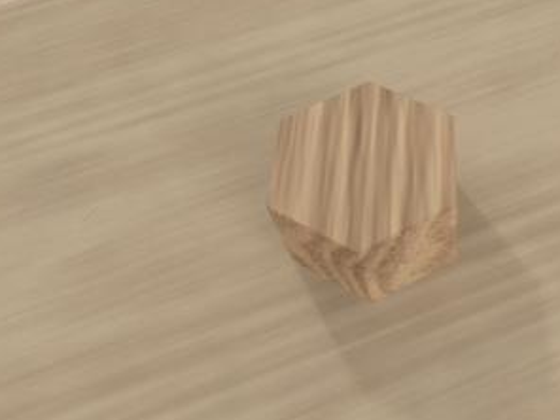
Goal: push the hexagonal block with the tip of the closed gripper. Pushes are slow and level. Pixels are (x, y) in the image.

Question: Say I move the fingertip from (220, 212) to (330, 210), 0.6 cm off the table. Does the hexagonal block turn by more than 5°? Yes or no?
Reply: No
